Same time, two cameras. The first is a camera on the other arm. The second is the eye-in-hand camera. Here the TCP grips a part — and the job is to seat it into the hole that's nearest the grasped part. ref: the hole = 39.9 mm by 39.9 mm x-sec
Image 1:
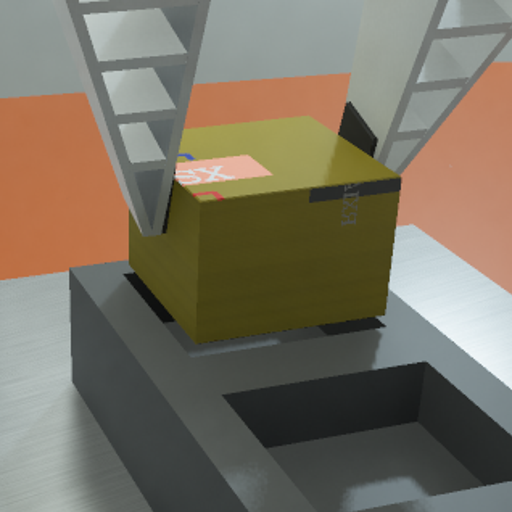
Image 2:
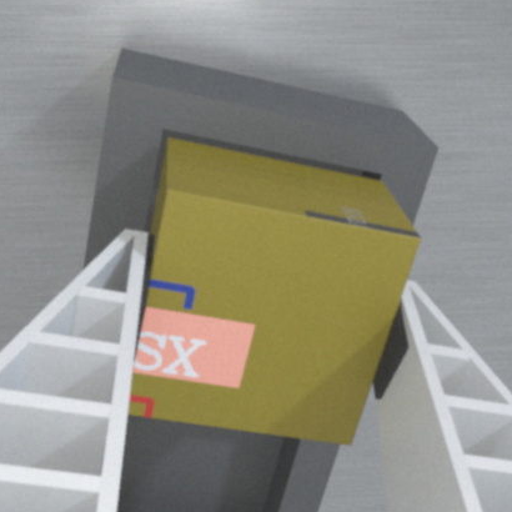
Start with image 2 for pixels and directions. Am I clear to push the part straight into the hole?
Yes. It's lined up and straight, so guide it straight in.
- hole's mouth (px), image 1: [249, 299]
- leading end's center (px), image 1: [251, 289]
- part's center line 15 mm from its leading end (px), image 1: [255, 217]
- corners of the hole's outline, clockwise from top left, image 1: [122, 274], [298, 249], [387, 326], [190, 357]
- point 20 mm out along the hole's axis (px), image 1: [254, 203]
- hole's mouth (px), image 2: [250, 254]
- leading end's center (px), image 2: [253, 259]
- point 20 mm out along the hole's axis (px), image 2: [259, 302]
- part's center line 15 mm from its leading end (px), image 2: [260, 294]
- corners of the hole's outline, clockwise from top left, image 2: [162, 128], [382, 174], [324, 361], [126, 330]
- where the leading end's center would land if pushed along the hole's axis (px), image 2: [252, 254]
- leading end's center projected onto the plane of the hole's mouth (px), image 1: [250, 299]
